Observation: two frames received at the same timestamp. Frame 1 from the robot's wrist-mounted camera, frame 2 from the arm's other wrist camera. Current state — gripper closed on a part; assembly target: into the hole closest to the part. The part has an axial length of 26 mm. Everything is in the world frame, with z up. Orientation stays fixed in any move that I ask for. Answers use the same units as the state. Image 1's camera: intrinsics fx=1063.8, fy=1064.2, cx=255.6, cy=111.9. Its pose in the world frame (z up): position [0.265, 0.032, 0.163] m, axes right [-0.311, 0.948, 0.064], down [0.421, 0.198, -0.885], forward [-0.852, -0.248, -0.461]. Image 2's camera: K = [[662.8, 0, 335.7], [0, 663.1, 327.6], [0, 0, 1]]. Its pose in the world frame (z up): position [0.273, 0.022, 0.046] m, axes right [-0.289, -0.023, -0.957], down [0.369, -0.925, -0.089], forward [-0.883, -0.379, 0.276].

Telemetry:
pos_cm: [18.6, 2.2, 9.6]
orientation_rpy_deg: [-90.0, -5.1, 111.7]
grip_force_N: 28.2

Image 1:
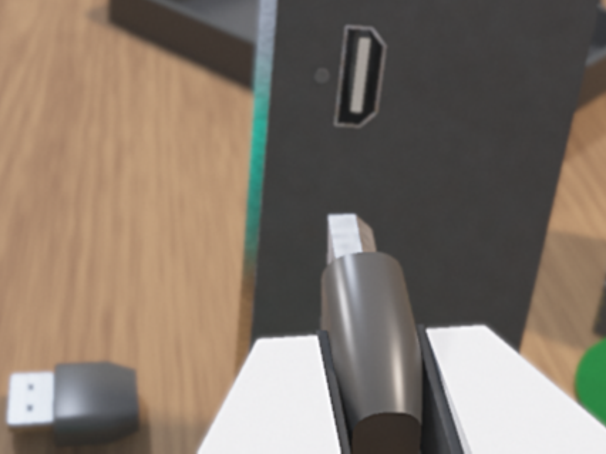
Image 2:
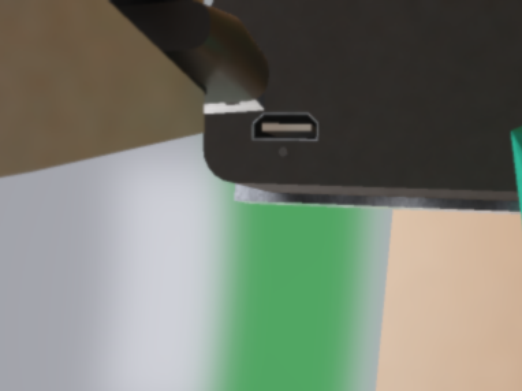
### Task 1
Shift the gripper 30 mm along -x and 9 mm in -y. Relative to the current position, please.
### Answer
[-3.0, -0.9, 0.0]
